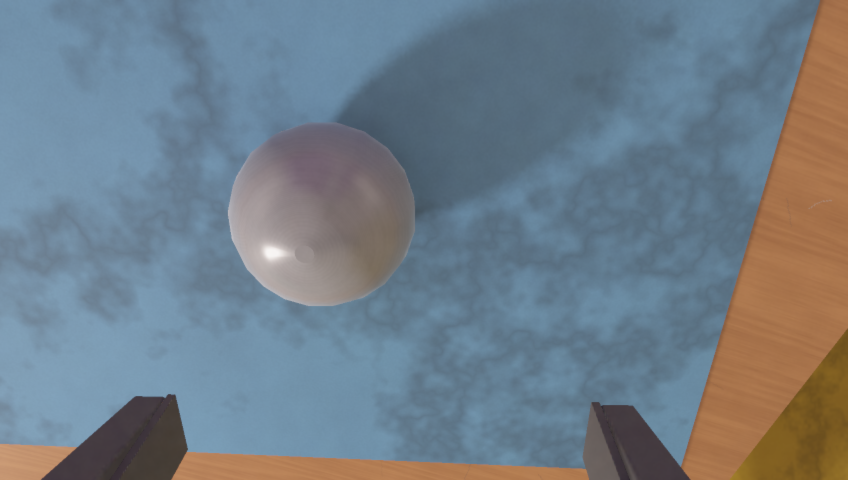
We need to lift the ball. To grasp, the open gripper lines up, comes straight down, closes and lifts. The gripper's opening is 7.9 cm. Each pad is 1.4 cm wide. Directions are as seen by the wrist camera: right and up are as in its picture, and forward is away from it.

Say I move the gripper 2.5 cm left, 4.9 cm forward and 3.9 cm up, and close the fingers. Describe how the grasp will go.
It's held firmly, and lifts cleanly.
